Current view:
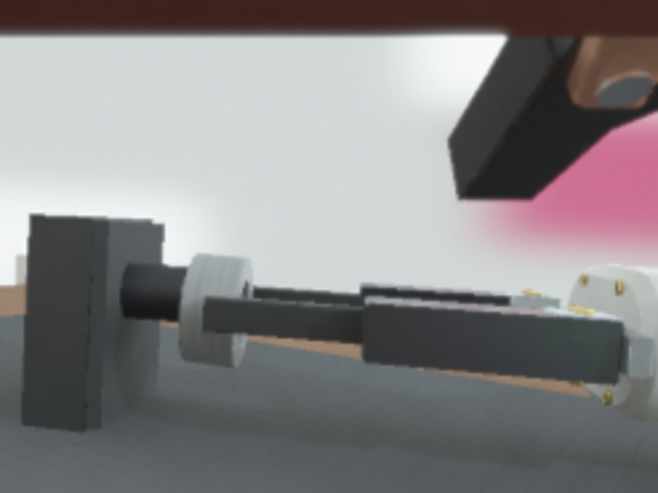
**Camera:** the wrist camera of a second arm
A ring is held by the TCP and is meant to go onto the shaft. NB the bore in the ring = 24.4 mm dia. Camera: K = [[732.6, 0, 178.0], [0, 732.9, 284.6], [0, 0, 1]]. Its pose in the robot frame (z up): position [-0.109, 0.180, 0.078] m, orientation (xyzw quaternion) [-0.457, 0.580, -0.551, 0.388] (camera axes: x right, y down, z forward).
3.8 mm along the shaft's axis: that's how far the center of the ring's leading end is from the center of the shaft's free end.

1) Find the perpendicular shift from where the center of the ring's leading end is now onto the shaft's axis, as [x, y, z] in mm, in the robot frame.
[6.1, -3.4, 3.7]

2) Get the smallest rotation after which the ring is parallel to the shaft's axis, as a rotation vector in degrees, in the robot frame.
[-2, 1, 1]

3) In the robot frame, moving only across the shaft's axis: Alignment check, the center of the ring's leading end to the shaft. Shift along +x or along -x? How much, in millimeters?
Hard to tell from this view: somewhere between 3.0 mm -x and 19.0 mm +x. A closer look or another angle would help.

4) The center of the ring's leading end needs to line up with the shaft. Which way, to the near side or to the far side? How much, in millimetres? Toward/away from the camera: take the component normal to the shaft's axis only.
Unclear from this view: somewhere between 8.0 mm to the near side and 13.0 mm to the far side. I'd look again from closer, or from another side.

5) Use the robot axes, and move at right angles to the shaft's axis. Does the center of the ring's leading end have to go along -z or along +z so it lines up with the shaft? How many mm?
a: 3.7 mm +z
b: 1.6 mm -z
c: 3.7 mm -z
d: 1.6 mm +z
a

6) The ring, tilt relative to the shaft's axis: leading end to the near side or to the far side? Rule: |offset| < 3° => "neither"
neither

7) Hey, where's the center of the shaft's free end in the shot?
(186, 294)

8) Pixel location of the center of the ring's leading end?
(192, 306)

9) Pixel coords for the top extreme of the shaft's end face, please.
(188, 265)

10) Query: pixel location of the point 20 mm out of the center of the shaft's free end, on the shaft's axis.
(238, 298)

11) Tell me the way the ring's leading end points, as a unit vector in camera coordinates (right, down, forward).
[-0.97, -0.11, 0.23]

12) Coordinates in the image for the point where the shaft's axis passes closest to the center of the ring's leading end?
(196, 295)

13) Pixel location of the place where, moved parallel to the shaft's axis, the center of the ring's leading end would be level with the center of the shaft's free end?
(182, 306)
